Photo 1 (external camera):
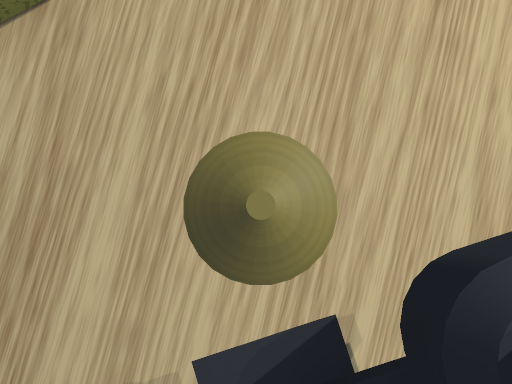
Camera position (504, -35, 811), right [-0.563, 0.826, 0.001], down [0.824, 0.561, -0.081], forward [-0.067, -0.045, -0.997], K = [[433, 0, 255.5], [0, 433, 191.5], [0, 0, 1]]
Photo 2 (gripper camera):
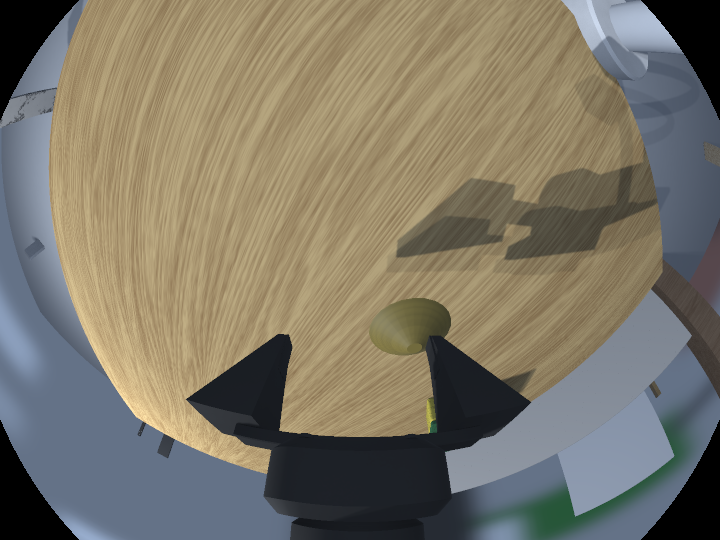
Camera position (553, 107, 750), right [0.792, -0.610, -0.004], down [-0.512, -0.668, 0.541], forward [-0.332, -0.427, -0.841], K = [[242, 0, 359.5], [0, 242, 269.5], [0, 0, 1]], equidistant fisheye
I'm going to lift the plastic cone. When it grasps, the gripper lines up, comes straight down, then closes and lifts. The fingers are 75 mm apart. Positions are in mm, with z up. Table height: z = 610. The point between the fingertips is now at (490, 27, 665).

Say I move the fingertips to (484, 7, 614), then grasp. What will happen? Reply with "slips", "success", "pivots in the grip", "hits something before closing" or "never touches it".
hits something before closing

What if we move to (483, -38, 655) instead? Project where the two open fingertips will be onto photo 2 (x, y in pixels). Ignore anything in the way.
(354, 380) and (452, 375)

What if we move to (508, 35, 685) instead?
(295, 350) and (461, 348)
